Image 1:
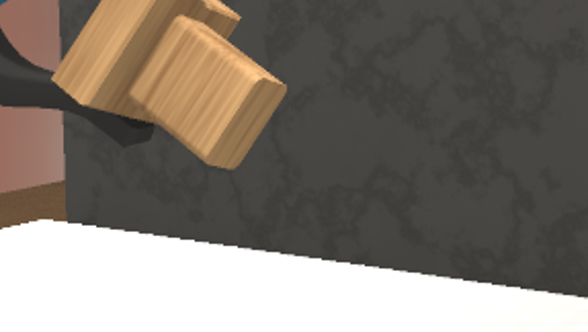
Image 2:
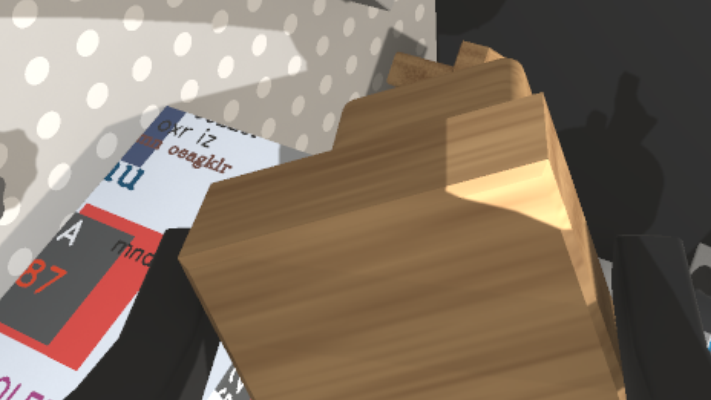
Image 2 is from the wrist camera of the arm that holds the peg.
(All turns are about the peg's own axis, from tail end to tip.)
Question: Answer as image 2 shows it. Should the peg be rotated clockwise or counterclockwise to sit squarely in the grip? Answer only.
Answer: Clockwise
